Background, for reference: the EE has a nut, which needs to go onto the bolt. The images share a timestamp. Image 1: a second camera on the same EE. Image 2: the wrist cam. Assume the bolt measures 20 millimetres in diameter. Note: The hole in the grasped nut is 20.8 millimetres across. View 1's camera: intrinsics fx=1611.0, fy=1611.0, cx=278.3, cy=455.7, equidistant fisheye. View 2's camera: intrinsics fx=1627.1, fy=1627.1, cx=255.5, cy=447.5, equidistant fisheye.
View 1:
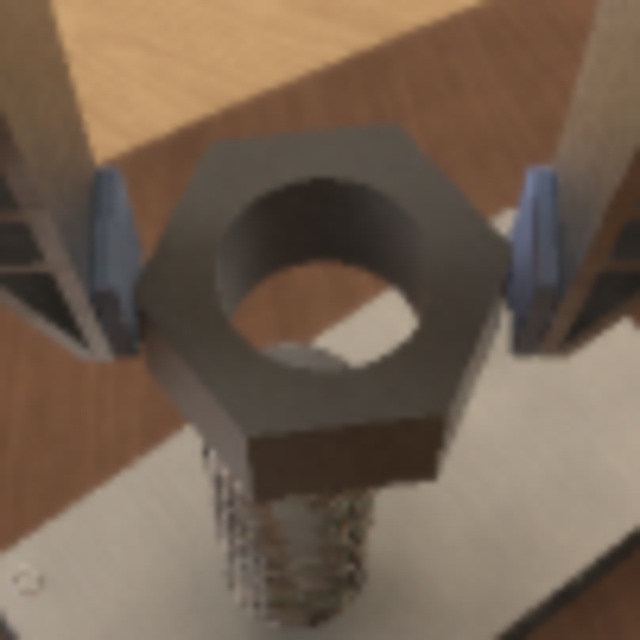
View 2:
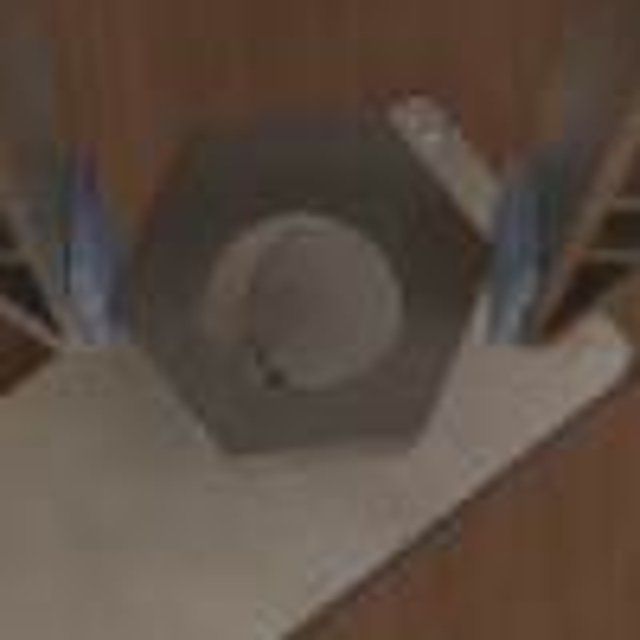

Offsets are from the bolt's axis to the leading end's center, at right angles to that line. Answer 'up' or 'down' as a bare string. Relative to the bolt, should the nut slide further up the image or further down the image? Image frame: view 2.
up

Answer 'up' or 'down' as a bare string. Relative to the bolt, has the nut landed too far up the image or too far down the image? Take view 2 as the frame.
down

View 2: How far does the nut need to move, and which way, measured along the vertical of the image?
3.3 mm toward the top

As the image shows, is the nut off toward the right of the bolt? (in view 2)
No

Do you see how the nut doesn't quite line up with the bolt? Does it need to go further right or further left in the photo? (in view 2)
It needs to go further right.
